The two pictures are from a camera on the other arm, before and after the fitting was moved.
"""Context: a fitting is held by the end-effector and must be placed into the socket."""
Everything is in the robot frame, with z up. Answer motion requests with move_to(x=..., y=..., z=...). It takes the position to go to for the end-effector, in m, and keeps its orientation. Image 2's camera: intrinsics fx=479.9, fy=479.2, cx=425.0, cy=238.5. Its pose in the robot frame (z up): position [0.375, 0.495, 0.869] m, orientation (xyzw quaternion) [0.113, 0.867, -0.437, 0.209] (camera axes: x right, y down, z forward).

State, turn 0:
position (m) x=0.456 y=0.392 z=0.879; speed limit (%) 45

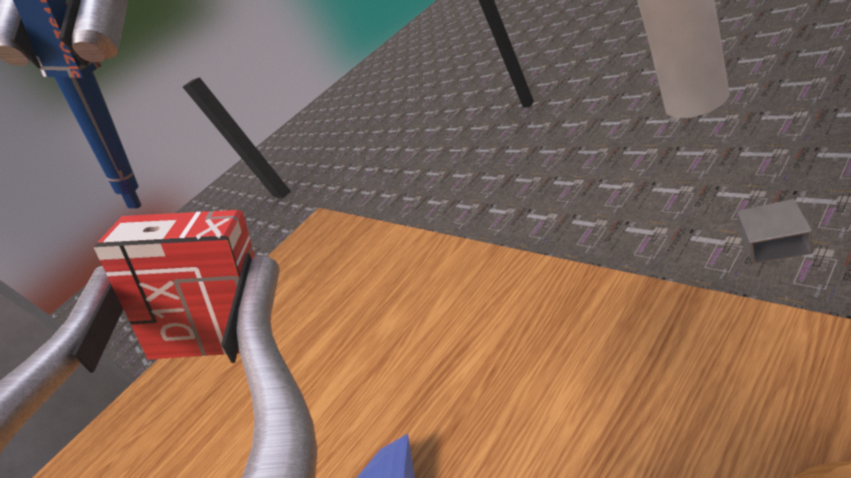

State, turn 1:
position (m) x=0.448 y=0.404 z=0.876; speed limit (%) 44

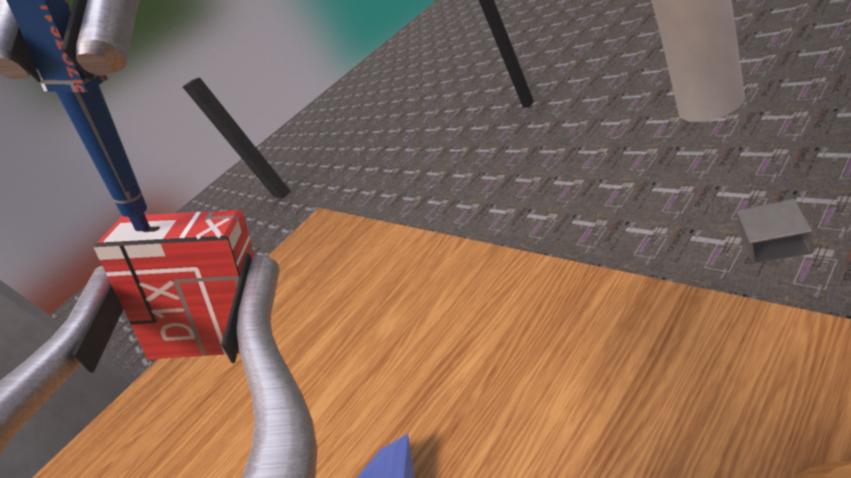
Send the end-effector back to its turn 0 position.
move_to(x=0.456, y=0.392, z=0.879)
